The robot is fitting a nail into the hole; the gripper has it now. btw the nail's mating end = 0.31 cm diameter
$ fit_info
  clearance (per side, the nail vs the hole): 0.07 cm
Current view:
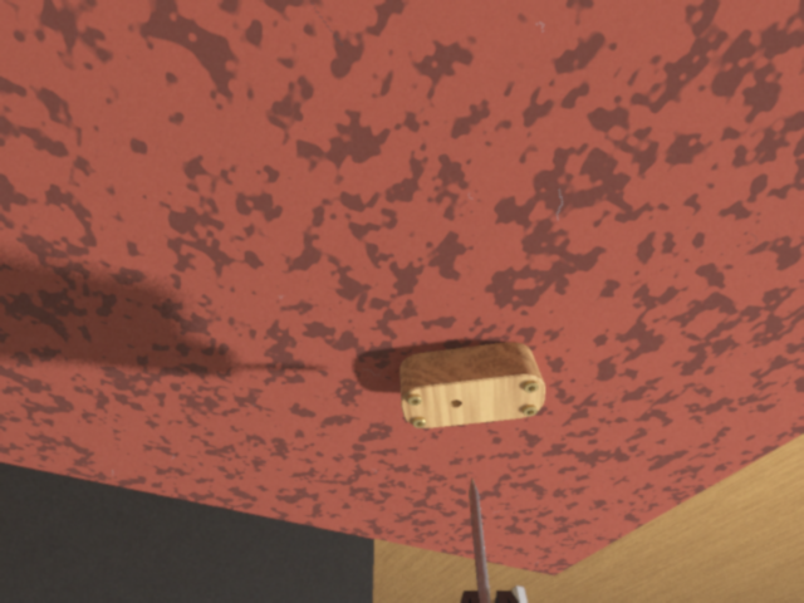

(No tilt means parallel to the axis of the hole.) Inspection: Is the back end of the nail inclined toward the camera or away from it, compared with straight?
The back end is inclined 2° away from the camera.
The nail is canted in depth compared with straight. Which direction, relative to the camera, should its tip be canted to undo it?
Away from the camera
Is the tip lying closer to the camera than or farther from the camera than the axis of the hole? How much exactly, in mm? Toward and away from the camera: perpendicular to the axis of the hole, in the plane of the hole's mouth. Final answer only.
farther, 3.2 mm
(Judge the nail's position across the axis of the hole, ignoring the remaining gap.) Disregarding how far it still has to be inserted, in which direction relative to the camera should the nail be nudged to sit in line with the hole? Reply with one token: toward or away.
toward
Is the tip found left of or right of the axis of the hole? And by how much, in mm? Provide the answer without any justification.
right, 1.0 mm
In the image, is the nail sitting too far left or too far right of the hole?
Right
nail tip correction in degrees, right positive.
-4
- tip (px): [471, 478]
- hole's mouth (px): [456, 403]
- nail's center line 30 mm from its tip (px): [483, 589]
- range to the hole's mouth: 15.6 cm
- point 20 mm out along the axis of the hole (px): [464, 452]
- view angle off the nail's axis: 63°
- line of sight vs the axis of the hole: 51°
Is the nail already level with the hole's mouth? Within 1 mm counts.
no
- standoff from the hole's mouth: 27.3 mm
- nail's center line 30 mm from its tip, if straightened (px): [491, 587]
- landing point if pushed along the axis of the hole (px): [459, 408]
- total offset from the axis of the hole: 3.4 mm
